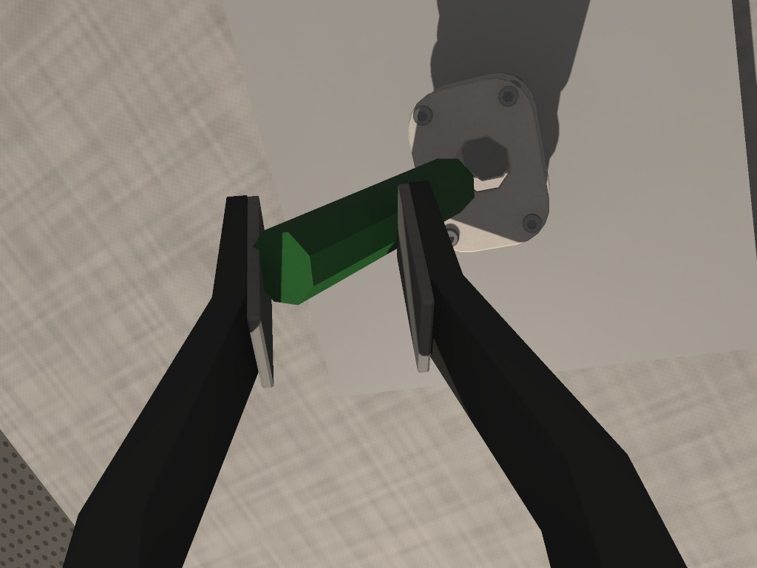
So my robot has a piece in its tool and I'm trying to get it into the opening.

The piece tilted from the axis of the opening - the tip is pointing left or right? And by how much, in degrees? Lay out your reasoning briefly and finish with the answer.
Tip at (449, 185)
50 mm back along its center line: (341, 238)
If it were straight, that would be at (415, 240)
The difference has a component of 76.9 px left
At about 4.85 px/mm, that's 76.9 / 4.85 = 15.9 mm
Its back end leans asin(15.9 / 50) = 19° that way, so its tip points right
Final answer: Right, 19 deg

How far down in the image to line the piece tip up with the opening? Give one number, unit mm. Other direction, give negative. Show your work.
Tip at (449, 185), opening at (481, 165)
Gap along the axis ≈ 11.5 mm
Pushed straight in, it lands at (454, 176)
Its miss has a component of 12.2 px down in the image
Scale that way ≈ 3.66 px/mm
Offset = 12.2 / 3.66 = 3.3 mm
Final answer: -3.3

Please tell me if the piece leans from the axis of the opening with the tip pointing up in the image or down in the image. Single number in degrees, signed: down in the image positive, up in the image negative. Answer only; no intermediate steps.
-2
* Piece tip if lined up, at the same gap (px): (477, 174)
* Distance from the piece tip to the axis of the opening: 7.9 mm
